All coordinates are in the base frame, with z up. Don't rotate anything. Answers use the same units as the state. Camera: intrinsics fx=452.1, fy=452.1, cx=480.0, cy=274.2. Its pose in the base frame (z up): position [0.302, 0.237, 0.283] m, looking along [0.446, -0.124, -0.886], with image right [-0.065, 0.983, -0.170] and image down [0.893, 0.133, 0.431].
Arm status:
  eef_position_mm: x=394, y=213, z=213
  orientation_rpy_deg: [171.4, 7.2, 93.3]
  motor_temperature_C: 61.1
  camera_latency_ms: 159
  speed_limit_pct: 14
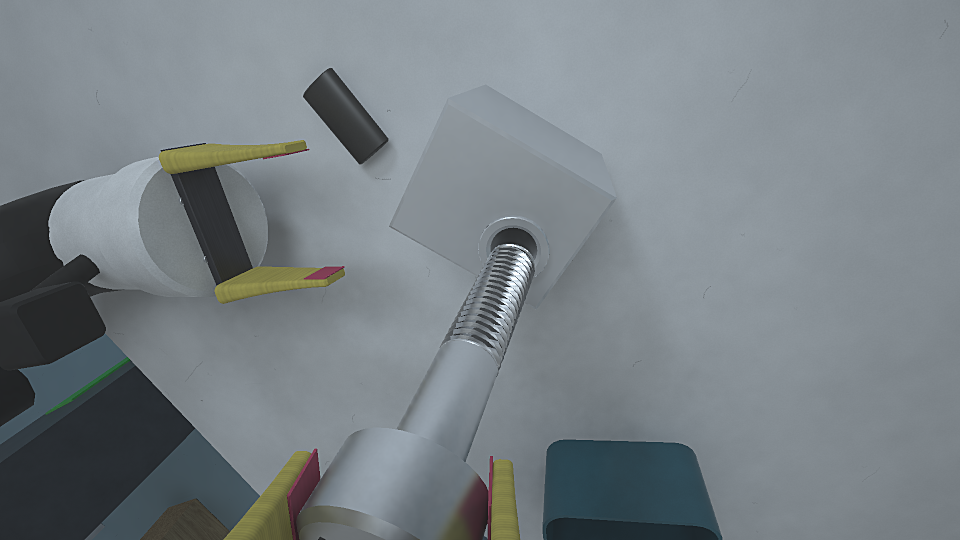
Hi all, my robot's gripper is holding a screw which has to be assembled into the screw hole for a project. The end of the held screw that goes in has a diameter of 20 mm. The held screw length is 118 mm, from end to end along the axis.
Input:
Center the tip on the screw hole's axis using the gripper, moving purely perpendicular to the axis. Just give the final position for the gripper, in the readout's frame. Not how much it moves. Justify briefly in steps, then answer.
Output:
Now at x=394, y=213, z=213
Move by x=2, y=-1, z=0
x: 394 + 2 = 396
y: 213 - 1 = 212
z: 213 + 0 = 213
Answer: x=396, y=212, z=213
